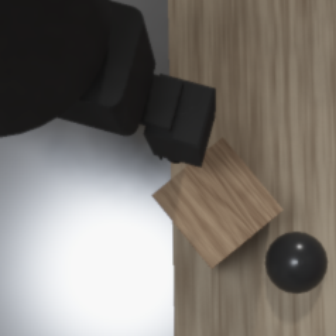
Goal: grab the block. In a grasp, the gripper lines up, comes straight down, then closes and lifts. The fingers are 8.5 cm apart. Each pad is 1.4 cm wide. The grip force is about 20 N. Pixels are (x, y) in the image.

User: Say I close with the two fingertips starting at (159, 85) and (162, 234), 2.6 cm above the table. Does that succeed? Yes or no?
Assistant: No
